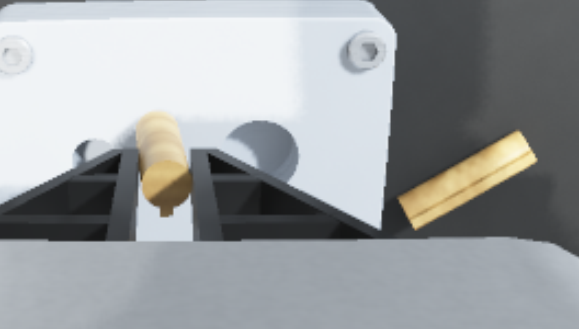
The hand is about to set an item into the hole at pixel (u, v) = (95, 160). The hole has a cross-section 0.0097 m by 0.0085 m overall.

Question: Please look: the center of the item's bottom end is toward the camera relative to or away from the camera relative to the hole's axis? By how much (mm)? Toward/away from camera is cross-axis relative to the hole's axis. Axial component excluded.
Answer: toward, 7.1 mm

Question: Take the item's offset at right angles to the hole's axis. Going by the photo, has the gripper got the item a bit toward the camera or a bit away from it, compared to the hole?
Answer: A bit toward the camera, 7.1 mm.

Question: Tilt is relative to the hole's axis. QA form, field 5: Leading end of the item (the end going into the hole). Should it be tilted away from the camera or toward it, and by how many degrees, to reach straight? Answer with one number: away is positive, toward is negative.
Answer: -5°

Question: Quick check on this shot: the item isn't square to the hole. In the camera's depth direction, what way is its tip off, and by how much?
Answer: Away from the camera, 5°

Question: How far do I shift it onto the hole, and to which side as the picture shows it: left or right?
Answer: 10.4 mm to the left

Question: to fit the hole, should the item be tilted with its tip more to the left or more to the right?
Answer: right

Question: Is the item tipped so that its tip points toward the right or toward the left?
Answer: Its tip points toward the left.
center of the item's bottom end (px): (157, 131)
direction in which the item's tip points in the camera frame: [-0.05, -0.31, 0.95]
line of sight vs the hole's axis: 24°
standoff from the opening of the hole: 1.8 mm
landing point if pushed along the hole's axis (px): (157, 127)
